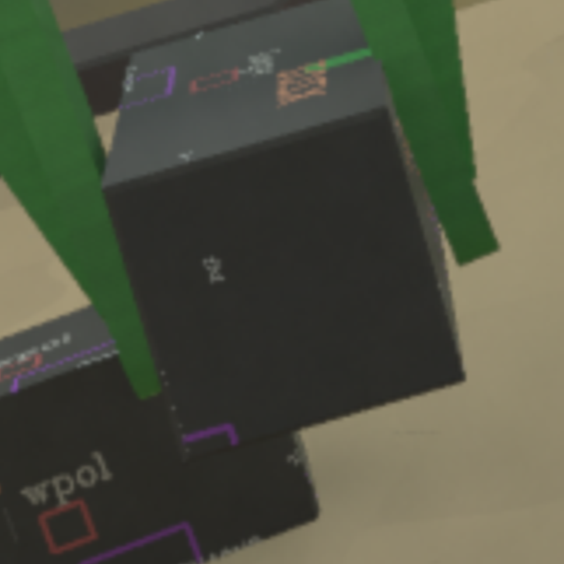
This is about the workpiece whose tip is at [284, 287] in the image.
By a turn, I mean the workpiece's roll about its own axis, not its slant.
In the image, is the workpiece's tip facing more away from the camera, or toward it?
Toward
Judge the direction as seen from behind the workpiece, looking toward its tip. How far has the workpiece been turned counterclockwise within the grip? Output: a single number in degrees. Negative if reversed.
+6
